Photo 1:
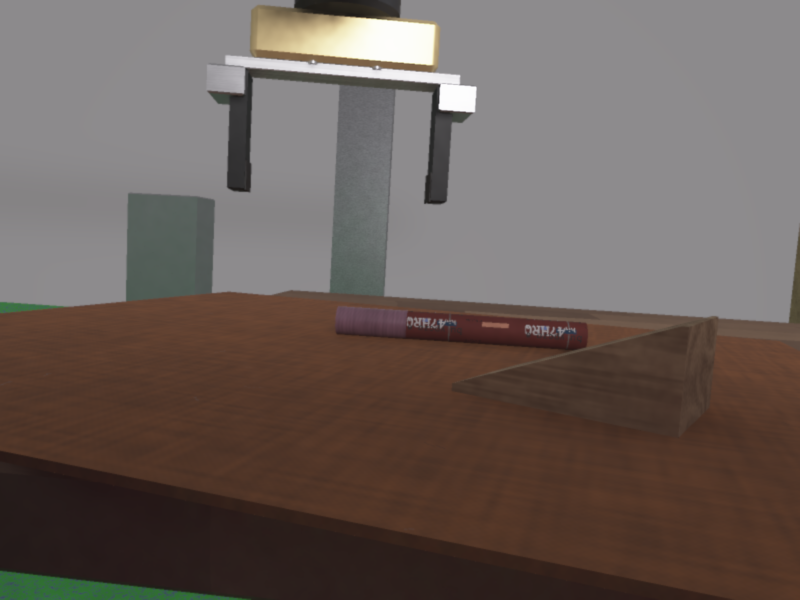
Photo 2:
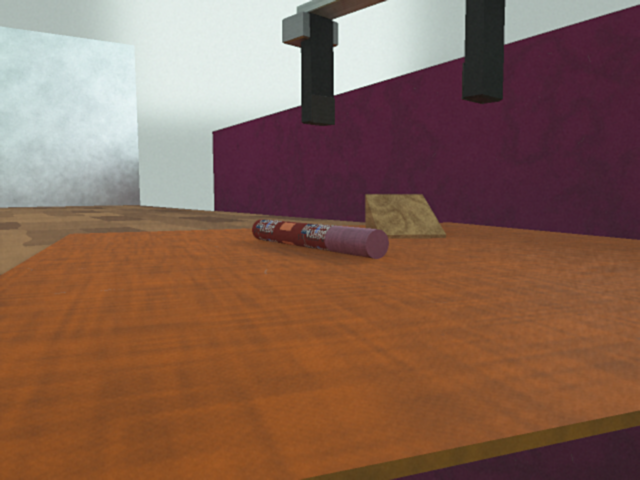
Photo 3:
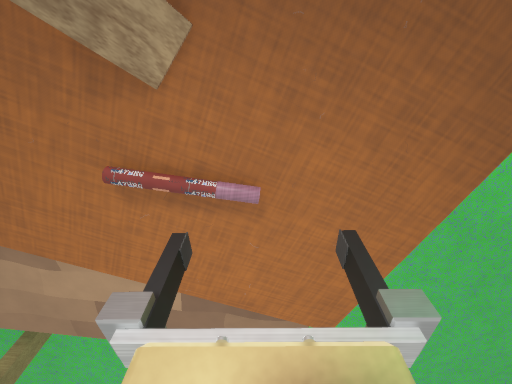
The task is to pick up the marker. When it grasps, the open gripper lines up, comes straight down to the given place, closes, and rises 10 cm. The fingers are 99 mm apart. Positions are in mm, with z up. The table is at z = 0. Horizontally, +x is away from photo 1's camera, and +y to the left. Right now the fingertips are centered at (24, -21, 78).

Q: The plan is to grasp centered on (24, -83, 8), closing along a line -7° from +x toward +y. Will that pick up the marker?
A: Yes
